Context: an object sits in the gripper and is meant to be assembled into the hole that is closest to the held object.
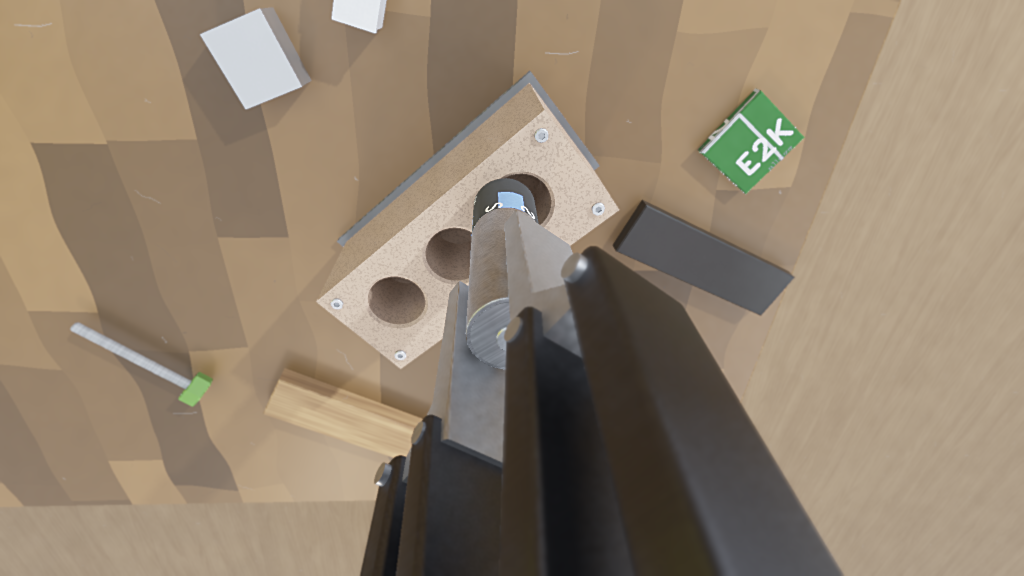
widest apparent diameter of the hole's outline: 63 px
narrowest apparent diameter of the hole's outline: 59 px
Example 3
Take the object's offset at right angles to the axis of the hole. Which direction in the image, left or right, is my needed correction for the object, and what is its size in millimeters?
Right, 6 mm
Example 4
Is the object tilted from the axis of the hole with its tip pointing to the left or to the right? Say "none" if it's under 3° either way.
none
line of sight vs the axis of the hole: 22°
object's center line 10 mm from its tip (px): (505, 219)
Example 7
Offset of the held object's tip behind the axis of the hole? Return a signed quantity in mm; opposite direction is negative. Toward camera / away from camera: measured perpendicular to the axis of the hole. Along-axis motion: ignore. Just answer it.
-1
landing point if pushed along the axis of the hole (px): (504, 205)
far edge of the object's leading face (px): (509, 234)
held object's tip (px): (504, 207)
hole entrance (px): (520, 205)
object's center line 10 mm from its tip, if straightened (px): (505, 218)
